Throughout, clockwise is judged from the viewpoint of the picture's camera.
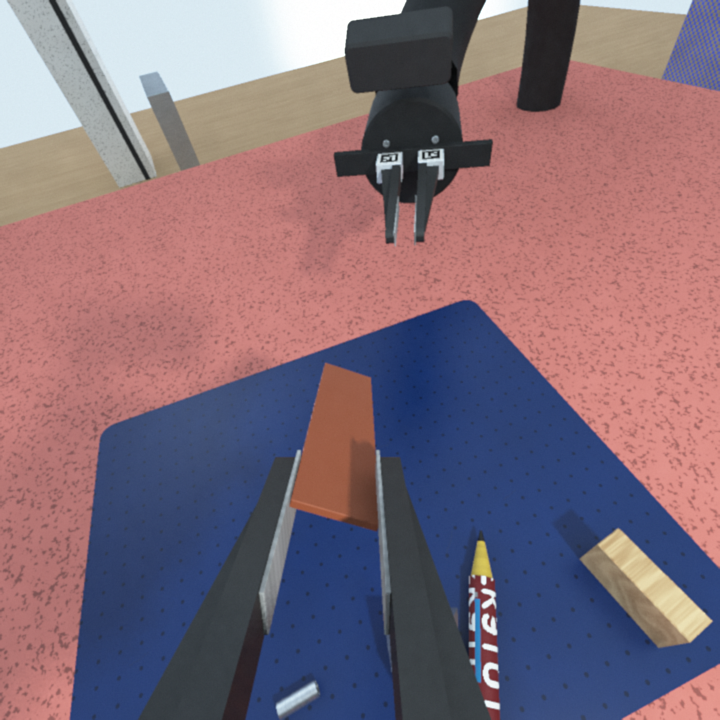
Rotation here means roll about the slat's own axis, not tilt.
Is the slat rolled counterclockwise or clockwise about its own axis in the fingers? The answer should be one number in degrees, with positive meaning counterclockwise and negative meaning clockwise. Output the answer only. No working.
-20
